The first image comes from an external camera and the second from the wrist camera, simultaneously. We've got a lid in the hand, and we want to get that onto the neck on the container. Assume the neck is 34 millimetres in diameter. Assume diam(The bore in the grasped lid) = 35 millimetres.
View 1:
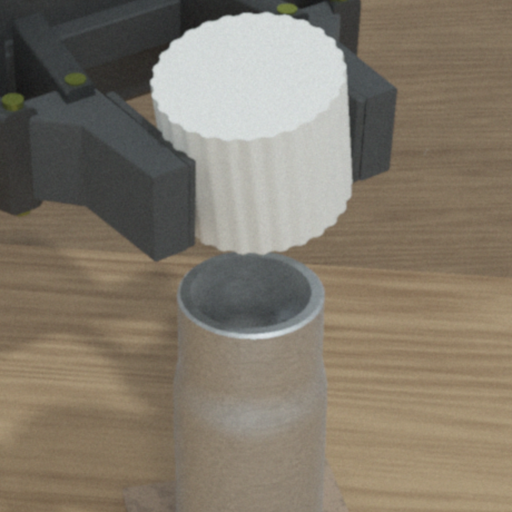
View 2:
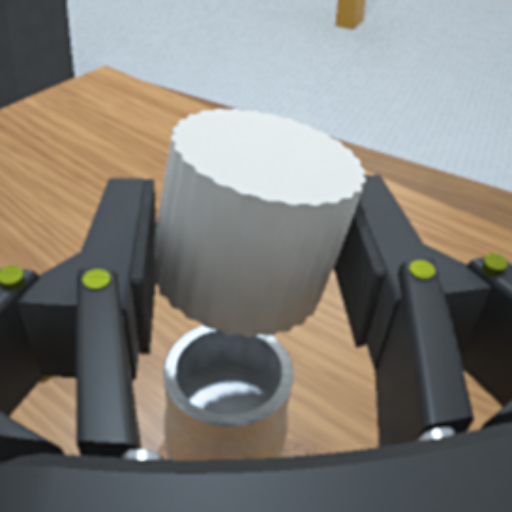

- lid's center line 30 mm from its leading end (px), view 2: [268, 159]
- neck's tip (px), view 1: [250, 291]
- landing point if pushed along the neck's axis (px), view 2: [232, 354]
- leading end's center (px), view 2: [236, 274]
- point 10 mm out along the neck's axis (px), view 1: [251, 255]
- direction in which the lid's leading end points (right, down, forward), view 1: [0.12, 0.66, 0.74]
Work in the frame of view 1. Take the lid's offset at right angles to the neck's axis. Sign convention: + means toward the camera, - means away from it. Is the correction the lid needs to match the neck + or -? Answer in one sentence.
The correction is -.
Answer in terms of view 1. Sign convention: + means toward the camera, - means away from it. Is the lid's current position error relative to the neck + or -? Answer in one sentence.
The error is +.
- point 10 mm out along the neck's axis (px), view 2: [229, 347]
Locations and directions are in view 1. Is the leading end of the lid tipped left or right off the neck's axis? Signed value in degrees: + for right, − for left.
5
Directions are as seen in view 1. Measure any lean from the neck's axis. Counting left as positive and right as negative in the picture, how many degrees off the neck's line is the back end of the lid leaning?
5°
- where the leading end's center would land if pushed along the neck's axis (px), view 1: [259, 303]
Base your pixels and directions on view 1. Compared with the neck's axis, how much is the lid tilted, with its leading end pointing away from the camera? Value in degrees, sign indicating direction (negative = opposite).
11
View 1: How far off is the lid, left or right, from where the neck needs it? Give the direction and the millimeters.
2 mm right
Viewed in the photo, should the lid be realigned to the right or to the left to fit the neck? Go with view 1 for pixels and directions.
Left
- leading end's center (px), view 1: [260, 188]
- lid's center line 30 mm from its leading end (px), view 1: [248, 81]
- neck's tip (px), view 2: [228, 369]
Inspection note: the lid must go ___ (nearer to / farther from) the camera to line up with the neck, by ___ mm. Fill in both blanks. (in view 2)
Nearer to, 5 mm
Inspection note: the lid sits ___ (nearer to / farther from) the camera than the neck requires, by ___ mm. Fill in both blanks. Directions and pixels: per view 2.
Farther from, 5 mm
